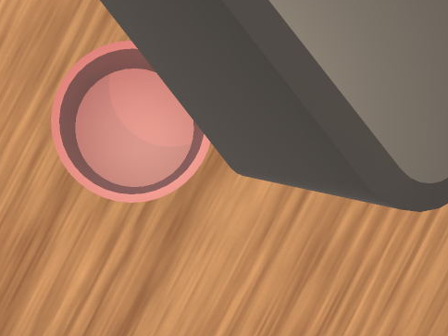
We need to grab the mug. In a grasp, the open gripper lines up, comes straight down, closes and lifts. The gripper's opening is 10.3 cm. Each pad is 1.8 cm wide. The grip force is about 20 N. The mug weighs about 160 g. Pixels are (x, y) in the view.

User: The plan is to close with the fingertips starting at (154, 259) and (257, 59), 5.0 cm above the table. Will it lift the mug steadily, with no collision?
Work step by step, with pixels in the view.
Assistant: Way in: clear.
The fingers overlap it by 2.6 cm from their tips.
Width at the pads: 4.3 cm
Once gripped, the pads press on it head-on.
Weight: about 160 g
Center of mass: (145, 121), 3.1 cm horizontally from the middle of where it's gripped
The pads can hold that.
Answer: Yes
